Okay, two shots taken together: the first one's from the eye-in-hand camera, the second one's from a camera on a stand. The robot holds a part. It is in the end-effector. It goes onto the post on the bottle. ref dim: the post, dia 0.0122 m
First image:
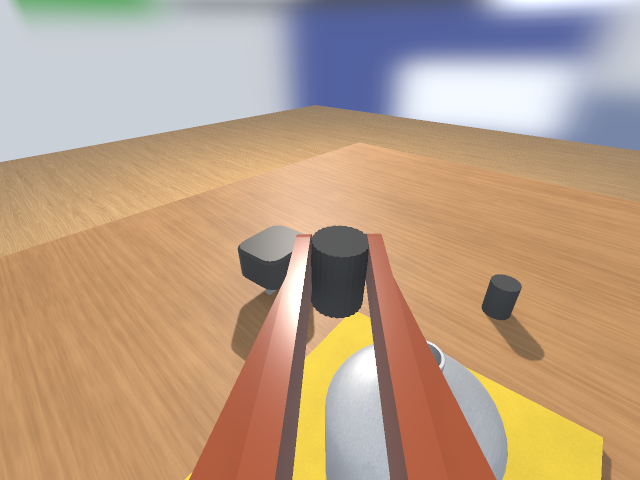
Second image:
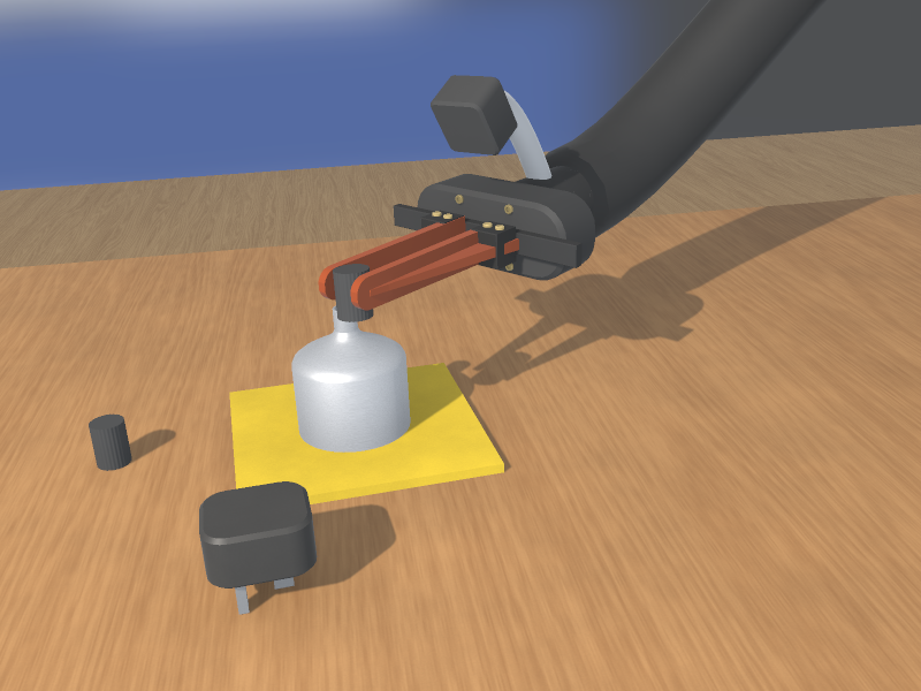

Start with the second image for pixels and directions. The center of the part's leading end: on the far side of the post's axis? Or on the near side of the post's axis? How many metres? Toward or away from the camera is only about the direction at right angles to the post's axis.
near side, 0.0306 m

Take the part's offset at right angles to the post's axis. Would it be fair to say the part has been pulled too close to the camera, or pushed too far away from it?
pulled

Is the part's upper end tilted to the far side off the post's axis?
yes

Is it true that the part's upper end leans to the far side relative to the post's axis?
yes

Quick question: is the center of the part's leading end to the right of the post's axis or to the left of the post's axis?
right

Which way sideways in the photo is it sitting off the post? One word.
right

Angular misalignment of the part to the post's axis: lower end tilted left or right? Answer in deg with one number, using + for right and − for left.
0
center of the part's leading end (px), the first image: (336, 299)
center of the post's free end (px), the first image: (424, 355)
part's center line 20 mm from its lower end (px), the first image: (340, 250)
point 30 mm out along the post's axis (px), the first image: (442, 274)
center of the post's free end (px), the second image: (344, 307)
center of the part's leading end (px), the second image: (355, 316)
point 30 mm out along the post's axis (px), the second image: (339, 251)
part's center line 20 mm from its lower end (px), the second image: (351, 276)
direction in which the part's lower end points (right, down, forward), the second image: [0.05, 0.94, 0.35]
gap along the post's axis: 0.0064 m
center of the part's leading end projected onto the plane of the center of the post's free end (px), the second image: (356, 328)
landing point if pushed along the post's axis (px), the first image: (336, 313)
